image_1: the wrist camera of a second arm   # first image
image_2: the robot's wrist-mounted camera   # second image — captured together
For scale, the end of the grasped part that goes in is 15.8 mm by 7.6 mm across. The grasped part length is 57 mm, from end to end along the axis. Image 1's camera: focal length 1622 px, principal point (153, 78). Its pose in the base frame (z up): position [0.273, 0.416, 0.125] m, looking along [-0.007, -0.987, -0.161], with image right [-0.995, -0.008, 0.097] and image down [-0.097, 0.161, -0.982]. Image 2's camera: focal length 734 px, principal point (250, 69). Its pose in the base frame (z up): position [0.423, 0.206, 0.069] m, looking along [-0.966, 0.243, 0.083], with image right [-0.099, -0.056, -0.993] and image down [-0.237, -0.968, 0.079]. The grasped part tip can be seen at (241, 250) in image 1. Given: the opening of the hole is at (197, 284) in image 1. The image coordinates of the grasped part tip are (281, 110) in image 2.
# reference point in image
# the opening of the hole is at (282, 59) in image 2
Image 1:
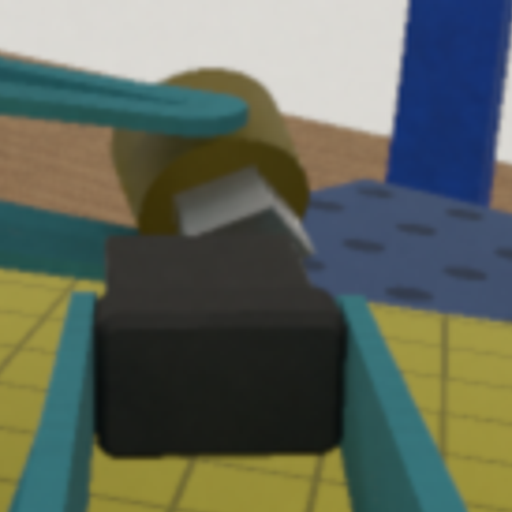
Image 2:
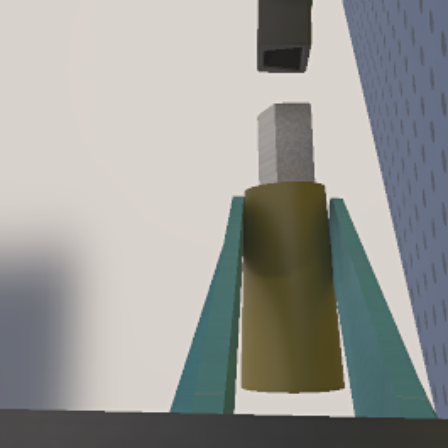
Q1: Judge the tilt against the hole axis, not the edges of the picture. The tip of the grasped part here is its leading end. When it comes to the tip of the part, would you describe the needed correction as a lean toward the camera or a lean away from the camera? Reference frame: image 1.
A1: Away
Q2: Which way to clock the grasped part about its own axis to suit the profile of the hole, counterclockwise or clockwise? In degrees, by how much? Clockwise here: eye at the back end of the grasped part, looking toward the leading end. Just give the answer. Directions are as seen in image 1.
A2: counterclockwise, 21°
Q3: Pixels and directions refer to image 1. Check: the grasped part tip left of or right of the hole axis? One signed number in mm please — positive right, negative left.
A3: +5.6
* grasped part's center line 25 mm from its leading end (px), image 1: (218, 193)
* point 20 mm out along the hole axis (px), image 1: (184, 224)
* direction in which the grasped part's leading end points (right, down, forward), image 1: [0.06, 0.19, -0.98]
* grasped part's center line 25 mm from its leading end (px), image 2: (285, 222)
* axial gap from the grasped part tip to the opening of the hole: 10.1 mm
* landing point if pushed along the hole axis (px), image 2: (281, 67)
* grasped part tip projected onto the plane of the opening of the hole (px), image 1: (251, 281)
